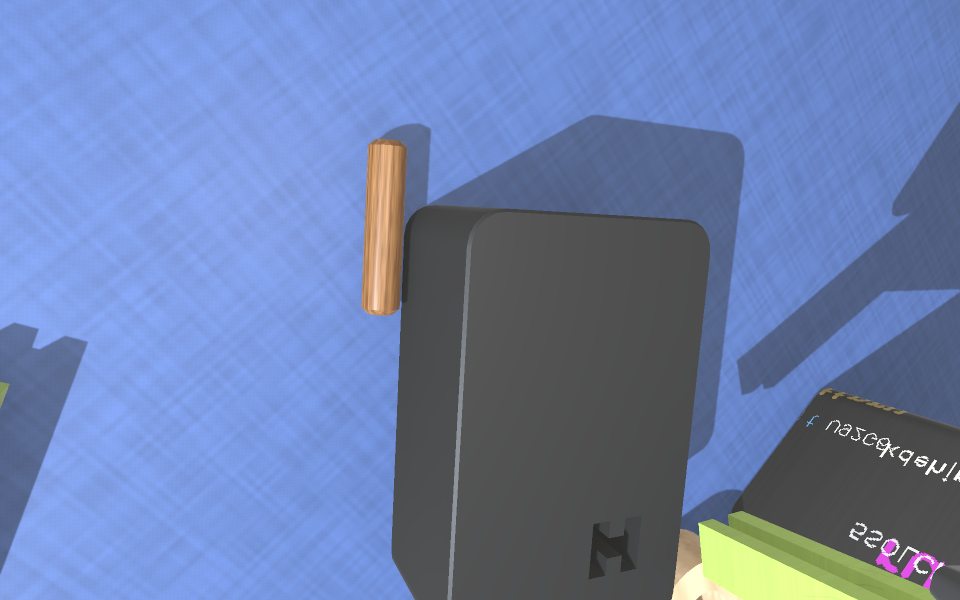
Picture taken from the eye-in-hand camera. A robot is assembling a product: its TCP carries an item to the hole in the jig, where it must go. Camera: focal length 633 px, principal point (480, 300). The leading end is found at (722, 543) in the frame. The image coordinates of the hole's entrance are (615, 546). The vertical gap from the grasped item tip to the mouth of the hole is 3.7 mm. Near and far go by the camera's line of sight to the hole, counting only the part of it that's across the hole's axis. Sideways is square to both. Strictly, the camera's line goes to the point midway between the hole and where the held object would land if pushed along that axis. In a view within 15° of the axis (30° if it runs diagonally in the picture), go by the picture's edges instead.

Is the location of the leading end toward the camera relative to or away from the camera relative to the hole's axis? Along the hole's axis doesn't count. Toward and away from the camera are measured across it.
Away
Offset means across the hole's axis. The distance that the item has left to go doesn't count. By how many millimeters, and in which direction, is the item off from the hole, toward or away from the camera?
18.7 mm away from the camera
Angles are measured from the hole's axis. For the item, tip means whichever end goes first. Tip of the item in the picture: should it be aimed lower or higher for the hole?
higher
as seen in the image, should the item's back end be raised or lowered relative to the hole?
it should be lowered.
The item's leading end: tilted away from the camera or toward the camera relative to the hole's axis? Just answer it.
Away
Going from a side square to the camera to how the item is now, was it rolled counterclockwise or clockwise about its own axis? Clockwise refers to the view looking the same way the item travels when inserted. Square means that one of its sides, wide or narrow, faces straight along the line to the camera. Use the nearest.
Counterclockwise
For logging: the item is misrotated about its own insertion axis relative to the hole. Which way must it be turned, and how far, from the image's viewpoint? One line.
clockwise 6 degrees
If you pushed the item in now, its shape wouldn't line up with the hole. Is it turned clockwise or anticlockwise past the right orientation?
It's turned anticlockwise past it.
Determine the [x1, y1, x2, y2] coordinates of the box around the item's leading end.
[699, 511, 745, 576]
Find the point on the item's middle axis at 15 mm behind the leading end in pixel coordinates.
(785, 574)
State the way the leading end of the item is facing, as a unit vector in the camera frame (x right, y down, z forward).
[-0.34, 0.01, 0.94]
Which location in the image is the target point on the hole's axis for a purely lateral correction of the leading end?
(628, 557)
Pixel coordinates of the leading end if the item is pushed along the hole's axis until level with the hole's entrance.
(708, 533)
